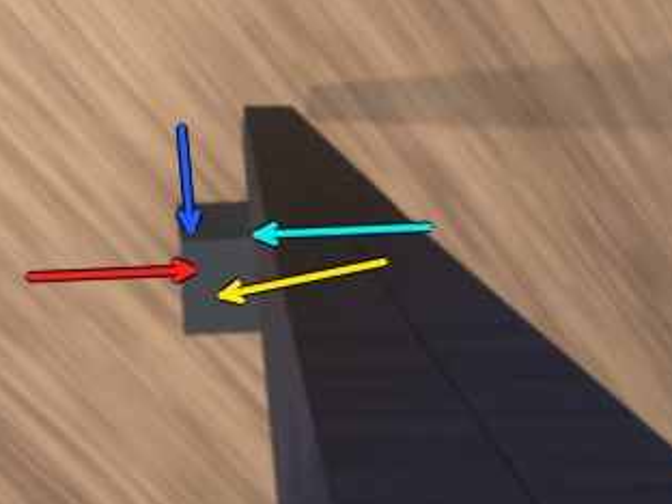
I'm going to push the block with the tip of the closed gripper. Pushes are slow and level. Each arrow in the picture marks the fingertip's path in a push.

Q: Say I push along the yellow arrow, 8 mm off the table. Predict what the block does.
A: It slides, and turns clockwise by about 30° (seen from above).
